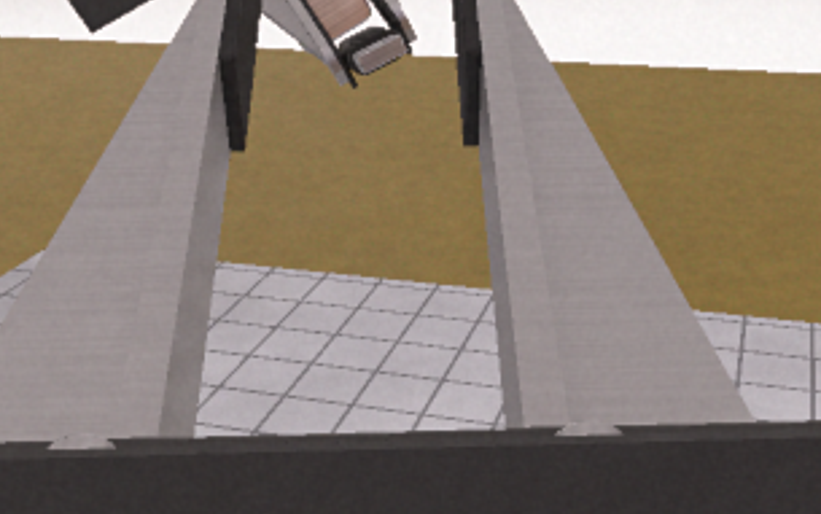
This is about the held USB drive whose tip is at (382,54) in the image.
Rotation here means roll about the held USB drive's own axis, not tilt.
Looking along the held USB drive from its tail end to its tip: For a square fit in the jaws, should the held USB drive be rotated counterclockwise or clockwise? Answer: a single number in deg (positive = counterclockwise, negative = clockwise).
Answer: -4

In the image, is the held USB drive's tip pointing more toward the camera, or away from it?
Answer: Toward
